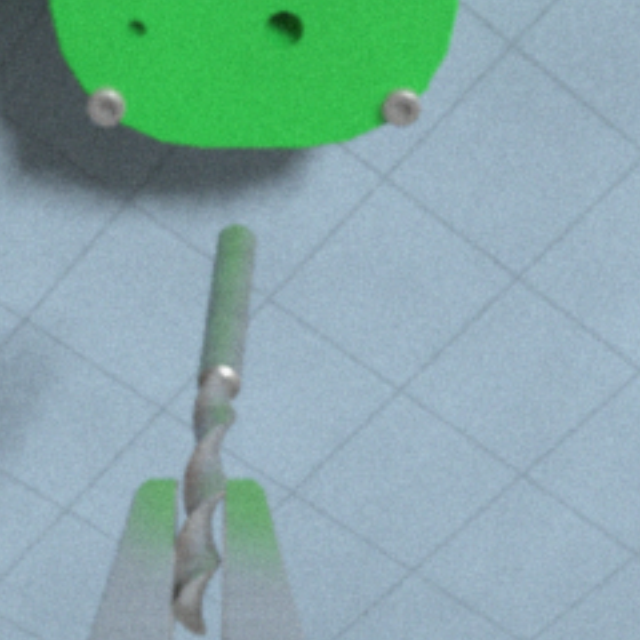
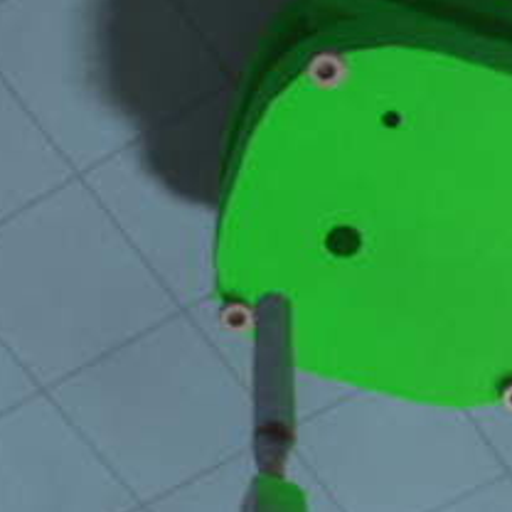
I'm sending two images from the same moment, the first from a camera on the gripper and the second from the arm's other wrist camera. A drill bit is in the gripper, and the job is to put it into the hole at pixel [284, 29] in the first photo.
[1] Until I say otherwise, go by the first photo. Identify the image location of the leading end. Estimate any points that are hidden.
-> (237, 239)
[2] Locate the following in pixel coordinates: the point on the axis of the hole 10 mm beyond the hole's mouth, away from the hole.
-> (284, 72)
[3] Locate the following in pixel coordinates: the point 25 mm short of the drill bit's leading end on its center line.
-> (218, 386)
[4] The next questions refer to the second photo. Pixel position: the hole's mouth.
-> (343, 241)
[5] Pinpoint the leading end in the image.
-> (272, 307)
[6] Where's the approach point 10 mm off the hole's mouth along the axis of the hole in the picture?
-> (345, 286)
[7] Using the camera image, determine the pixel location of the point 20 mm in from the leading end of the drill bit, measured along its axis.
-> (274, 412)
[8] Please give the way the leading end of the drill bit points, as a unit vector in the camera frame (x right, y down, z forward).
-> [-0.02, -0.59, 0.80]
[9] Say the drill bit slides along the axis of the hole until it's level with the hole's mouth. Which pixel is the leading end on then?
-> (274, 182)
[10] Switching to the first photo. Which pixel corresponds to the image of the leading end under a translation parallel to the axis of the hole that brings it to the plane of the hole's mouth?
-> (241, 113)
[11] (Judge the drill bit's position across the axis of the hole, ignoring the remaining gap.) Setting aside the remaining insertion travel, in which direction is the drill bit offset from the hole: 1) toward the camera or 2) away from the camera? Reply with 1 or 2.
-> 2
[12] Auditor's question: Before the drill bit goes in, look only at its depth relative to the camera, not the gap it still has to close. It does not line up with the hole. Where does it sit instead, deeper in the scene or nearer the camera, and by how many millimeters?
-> Deeper in the scene, 9.8 mm
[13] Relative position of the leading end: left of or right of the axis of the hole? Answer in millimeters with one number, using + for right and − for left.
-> -4.4
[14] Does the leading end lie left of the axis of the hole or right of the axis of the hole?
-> Left
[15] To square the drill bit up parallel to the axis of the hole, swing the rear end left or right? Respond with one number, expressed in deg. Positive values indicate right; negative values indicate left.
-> 3
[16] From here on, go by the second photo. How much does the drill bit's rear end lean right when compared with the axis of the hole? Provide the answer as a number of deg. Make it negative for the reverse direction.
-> 1
